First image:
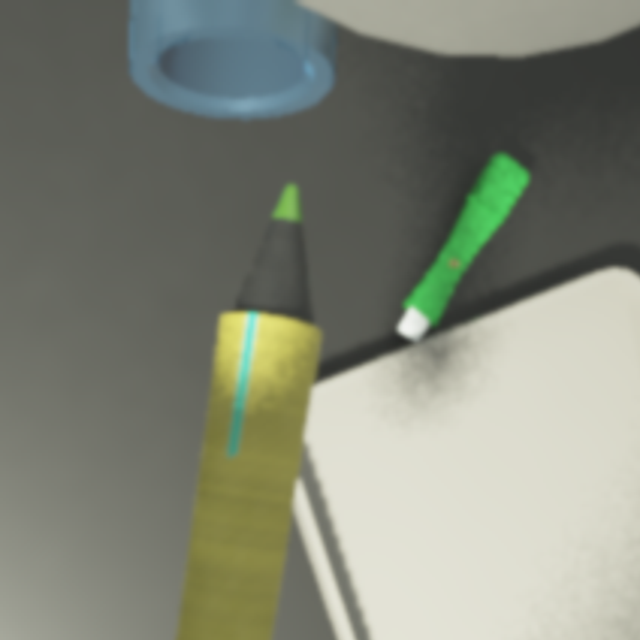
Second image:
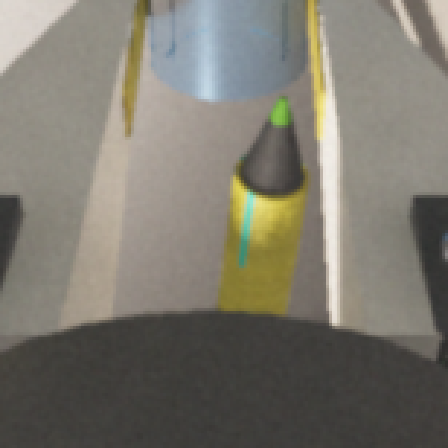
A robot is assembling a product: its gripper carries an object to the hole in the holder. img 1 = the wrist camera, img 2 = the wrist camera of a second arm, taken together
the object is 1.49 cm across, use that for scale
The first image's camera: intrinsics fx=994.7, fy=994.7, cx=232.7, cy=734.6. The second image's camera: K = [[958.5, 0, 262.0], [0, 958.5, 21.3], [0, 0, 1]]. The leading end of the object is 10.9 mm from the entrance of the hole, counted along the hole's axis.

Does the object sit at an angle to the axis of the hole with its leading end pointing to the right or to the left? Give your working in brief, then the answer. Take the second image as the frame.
Leading end at (283, 98)
50 mm back along its center line: (254, 288)
If it were straight, that would be at (278, 301)
The difference has a component of 23.8 px to the left
At about 4.77 px/mm, that's 23.8 / 4.77 = 5.0 mm
Its tail end leans asin(5.0 / 50) = 6° that way, so its leading end points to the right
So: right
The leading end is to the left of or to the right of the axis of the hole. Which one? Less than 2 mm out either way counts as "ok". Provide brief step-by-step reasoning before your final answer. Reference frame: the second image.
Leading end at (283, 98), hole at (229, 58)
Gap along the axis ≈ 10.9 mm
Pushed straight in, it lands at (285, 46)
Its miss has a component of 56.1 px to the right
Scale that way ≈ 5.68 px/mm
Offset = 56.1 / 5.68 = 9.9 mm
So: right
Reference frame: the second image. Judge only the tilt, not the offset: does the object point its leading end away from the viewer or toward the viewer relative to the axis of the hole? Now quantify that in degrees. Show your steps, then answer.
Leading end at (283, 98)
50 mm back along its center line: (254, 288)
If it were straight, that would be at (278, 301)
The difference has a component of 11.1 px away from the viewer
At about 3.44 px/mm, that's 11.1 / 3.44 = 3.2 mm
Its tail end leans asin(3.2 / 50) = 4° that way, so its leading end points toward the viewer
So: 4° toward
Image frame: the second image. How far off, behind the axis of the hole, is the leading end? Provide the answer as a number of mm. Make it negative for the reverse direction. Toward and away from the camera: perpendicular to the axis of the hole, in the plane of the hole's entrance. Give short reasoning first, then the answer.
The second image: leading end at (283, 98), hole at (229, 58)
The first image: leading end at (292, 186), hole at (232, 77)
Let g be the gap along the axis, d the offset away from the second image's camera, and s the offset to the right in the second image
s ≈ 9.9 mm
In the second image it looks 7.3 mm out along the axis: 0.86 g - 0.5 d + 0.02 s = 7.3
In the first image it looks 12.4 mm out along the axis: 0.93 g + 0.37 d + 0.05 s = 12.4
Solving: g = 11.0 mm, d = 4.6 mm
So: 4.6
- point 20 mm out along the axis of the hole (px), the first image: (225, 240)
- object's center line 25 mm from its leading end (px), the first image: (264, 372)
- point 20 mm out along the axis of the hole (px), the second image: (229, 152)
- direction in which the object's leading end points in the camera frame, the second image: [0.11, -0.85, -0.52]
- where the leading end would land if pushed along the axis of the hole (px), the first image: (296, 100)
